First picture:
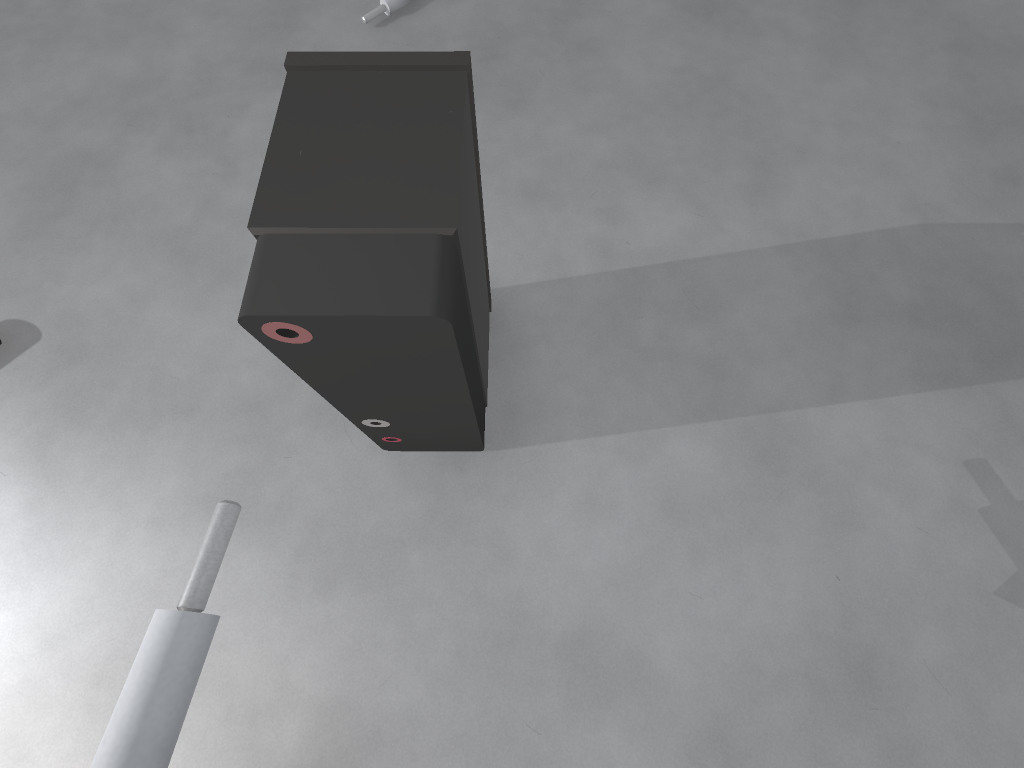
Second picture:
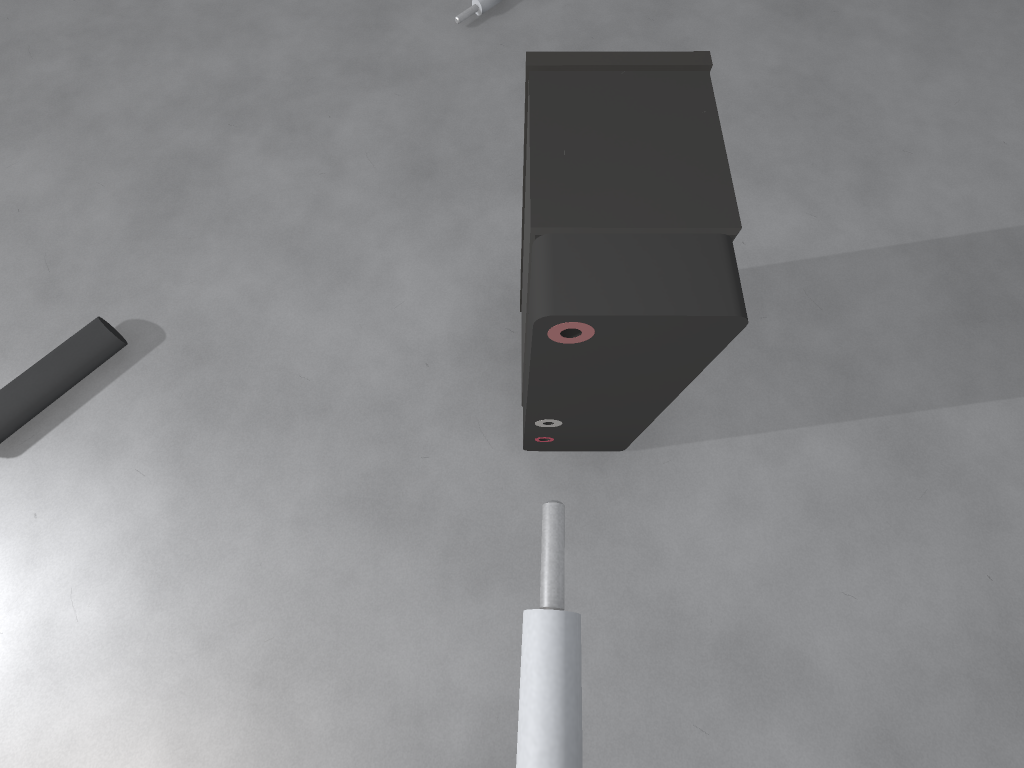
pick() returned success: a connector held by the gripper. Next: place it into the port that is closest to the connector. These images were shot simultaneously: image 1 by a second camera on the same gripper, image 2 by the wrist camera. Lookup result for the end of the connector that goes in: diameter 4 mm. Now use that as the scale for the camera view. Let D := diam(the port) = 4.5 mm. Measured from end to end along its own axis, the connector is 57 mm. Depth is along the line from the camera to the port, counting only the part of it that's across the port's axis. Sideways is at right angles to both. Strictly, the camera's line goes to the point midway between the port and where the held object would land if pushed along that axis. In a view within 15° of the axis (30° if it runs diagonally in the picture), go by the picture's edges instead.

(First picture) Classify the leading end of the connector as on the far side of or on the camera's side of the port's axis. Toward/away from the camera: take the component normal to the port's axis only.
far side

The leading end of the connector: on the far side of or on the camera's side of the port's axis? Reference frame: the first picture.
far side

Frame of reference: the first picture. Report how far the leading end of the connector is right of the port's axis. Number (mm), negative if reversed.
-3.6

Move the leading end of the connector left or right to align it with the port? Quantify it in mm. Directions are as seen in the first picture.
3.6 mm right

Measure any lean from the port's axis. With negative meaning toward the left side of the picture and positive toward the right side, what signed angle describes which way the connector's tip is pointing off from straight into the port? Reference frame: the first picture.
+7.9°

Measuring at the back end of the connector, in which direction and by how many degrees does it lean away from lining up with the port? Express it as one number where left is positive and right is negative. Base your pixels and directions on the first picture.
+7.9°

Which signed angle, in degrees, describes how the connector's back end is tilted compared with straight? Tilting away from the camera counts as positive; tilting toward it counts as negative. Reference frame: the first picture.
-7.5°

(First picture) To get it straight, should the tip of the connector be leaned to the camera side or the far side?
Lean it 7.5° to the camera side.
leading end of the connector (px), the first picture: (230, 502)
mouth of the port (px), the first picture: (287, 333)
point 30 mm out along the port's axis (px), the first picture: (258, 480)
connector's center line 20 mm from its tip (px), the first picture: (183, 626)
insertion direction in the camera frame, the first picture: [0.01, -0.93, 0.36]
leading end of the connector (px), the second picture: (553, 502)
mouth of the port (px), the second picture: (570, 333)
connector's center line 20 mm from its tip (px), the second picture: (551, 626)
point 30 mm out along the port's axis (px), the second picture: (577, 480)
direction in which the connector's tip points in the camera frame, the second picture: [0.07, -0.85, 0.52]
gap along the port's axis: 34.0 mm
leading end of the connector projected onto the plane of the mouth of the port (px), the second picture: (549, 334)
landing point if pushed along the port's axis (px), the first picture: (267, 334)

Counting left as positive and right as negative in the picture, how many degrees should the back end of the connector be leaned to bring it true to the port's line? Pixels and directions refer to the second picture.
-2.1°
